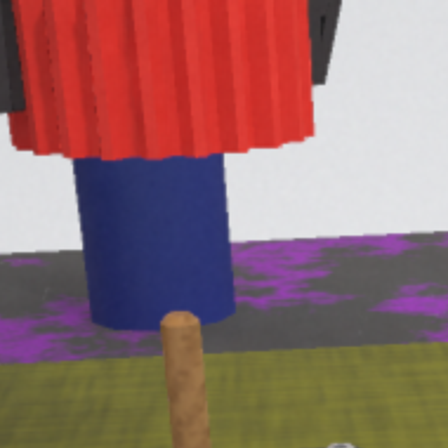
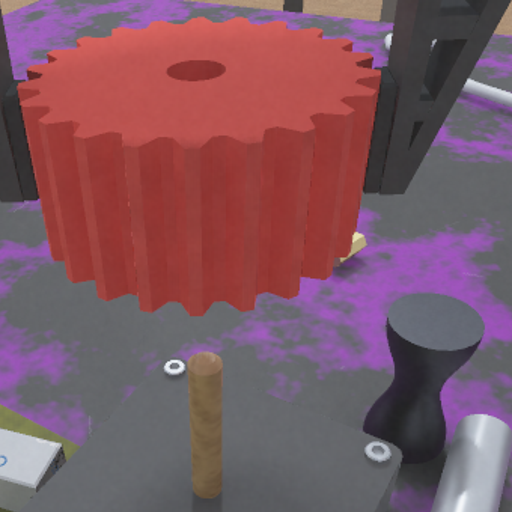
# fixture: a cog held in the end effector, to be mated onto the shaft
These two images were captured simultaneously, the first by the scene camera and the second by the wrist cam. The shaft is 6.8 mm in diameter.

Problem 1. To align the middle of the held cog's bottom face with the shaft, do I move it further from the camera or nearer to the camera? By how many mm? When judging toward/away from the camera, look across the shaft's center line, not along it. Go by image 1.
further, 0.2 mm

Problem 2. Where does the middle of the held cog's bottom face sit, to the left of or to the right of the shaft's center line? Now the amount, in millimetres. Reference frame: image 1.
right, 0.7 mm
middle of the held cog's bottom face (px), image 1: (166, 137)
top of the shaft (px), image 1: (179, 313)
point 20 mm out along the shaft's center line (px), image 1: (167, 196)
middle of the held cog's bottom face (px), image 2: (199, 221)
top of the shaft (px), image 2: (204, 358)
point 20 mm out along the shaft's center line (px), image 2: (203, 271)
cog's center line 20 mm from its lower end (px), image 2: (196, 97)
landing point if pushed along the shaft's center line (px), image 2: (202, 356)
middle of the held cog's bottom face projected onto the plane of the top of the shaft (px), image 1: (183, 313)
